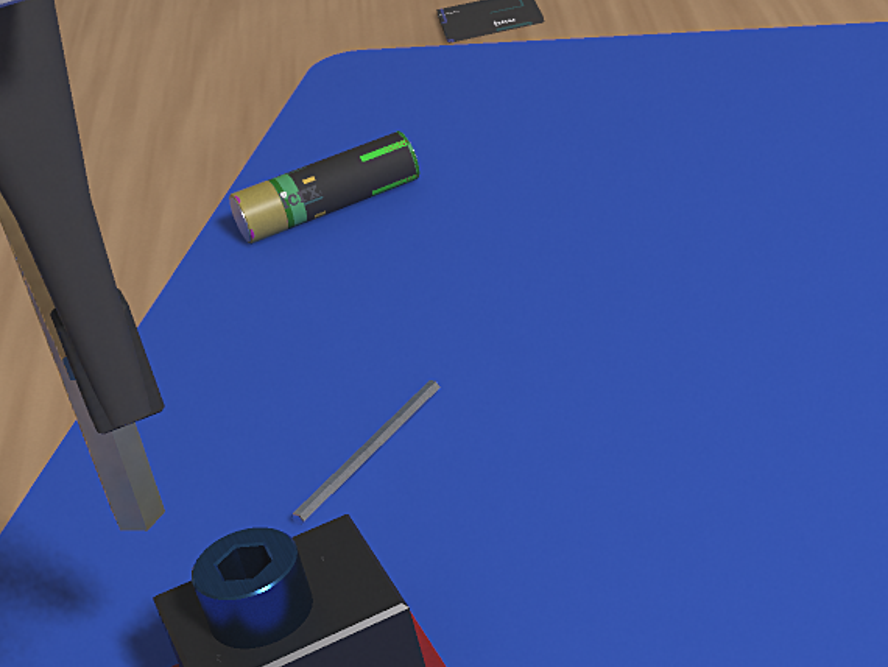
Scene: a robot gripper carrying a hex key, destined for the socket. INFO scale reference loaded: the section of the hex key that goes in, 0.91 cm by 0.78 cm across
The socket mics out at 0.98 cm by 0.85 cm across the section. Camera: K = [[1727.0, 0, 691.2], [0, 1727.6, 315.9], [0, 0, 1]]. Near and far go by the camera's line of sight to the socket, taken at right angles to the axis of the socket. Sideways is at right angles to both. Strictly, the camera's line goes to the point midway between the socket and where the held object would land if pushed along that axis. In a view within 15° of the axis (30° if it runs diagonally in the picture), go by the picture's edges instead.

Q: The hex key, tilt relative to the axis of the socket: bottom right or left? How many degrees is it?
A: 1° left
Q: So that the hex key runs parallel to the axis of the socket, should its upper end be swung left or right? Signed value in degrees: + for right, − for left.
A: -1
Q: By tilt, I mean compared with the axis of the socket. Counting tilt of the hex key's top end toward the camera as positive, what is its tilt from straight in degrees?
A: 21°
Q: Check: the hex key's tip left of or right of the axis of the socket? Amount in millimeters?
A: 13 mm left
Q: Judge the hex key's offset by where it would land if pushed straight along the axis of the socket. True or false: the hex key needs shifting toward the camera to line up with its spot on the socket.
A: True
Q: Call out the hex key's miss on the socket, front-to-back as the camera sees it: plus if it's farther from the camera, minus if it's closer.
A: +8 mm
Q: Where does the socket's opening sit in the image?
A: (243, 561)
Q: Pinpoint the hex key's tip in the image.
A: (138, 512)
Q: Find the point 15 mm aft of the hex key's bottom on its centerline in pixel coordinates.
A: (121, 464)
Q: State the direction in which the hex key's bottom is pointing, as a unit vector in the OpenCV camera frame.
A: [-0.06, 0.61, 0.79]
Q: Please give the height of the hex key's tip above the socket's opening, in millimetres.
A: 12
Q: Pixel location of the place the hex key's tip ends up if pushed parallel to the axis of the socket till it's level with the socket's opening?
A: (158, 563)
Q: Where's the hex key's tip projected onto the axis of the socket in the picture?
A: (225, 509)
